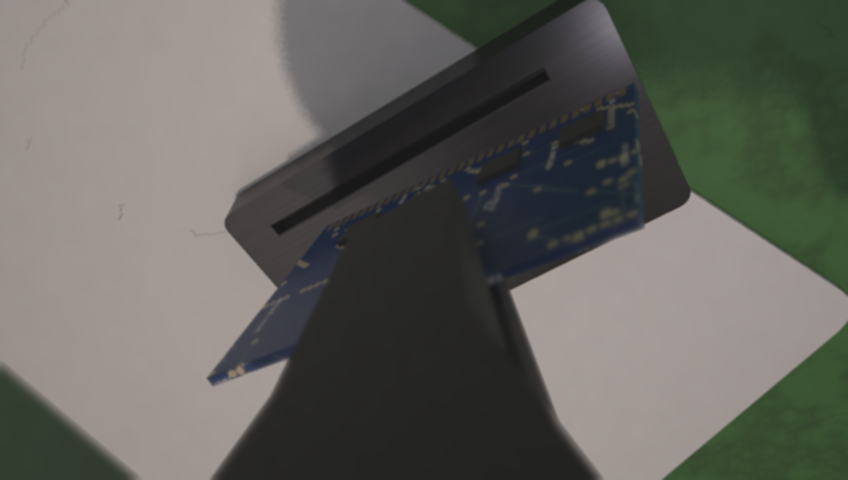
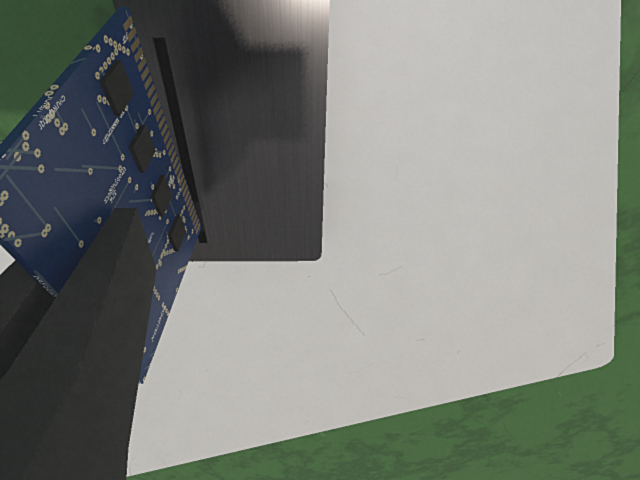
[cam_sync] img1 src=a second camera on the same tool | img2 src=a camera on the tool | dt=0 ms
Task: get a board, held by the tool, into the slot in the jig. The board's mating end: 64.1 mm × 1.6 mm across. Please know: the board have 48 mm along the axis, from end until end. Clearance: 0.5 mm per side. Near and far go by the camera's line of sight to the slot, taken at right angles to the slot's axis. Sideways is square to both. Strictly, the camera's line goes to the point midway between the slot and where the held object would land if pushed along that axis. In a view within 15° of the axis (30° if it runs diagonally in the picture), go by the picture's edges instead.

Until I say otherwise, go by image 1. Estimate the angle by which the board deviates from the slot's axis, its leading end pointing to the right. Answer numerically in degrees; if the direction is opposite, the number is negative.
14.3
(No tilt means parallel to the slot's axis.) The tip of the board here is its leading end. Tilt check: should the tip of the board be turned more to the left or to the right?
left
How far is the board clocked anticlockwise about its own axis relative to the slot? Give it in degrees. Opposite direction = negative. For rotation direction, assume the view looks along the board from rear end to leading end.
-0.4
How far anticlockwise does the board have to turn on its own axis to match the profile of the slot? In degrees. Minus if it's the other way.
0.4
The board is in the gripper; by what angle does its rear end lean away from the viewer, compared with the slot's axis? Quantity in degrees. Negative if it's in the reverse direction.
-1.5
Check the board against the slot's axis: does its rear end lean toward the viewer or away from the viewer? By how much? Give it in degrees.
1.5° toward
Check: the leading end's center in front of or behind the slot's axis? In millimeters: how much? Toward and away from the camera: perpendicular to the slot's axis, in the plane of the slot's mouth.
4 mm in front
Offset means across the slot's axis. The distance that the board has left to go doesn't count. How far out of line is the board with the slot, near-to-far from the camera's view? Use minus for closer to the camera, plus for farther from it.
-4 mm
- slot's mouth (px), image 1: (401, 157)
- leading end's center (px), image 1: (465, 165)
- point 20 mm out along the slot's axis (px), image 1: (398, 203)
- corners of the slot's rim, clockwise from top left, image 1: (271, 226), (542, 69), (548, 80), (278, 235)
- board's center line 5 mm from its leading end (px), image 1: (459, 176)
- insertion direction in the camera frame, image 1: [0.00, -0.51, 0.86]
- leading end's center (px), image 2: (171, 144)
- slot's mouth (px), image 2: (184, 159)
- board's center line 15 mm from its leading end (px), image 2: (148, 188)
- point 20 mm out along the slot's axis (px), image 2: (168, 200)
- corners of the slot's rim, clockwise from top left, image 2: (153, 39), (164, 39), (206, 243), (199, 243)
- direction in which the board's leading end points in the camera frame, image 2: [0.12, -0.79, 0.60]
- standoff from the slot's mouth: 15 mm
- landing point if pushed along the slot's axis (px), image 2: (183, 117)
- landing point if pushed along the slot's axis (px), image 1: (461, 135)
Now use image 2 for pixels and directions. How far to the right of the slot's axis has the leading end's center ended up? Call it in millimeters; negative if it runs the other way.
-5
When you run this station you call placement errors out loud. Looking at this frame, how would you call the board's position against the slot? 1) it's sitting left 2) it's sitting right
1
